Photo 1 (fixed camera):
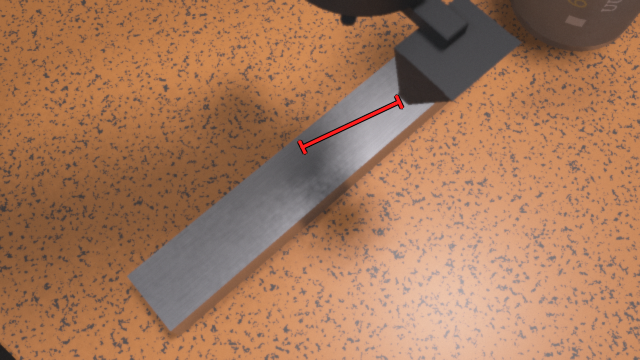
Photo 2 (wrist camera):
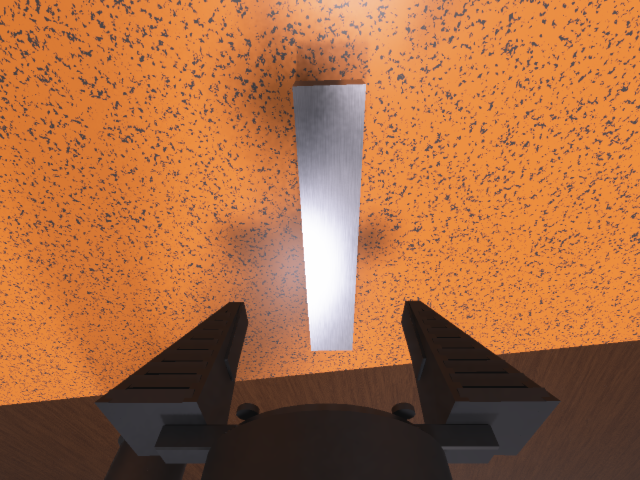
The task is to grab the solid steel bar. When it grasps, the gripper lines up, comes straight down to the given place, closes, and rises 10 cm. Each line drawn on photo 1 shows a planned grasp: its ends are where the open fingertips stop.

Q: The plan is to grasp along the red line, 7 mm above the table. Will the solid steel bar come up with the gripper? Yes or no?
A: No
